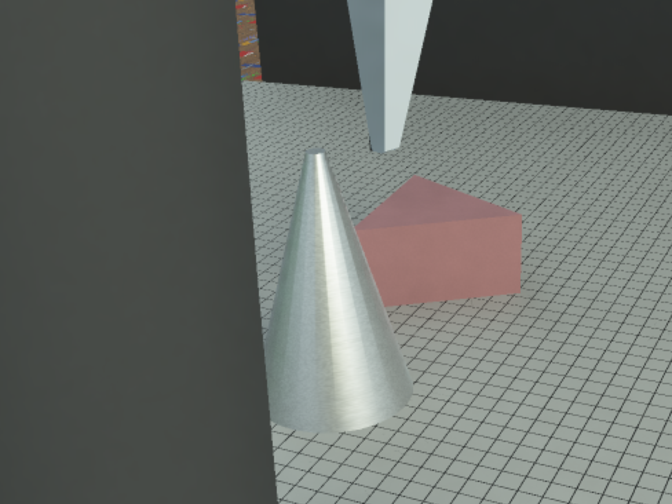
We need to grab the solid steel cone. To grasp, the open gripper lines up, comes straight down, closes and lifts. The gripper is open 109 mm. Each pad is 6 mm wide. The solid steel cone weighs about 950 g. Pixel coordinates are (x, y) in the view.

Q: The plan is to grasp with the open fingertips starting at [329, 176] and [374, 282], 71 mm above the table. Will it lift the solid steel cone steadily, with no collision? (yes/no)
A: no
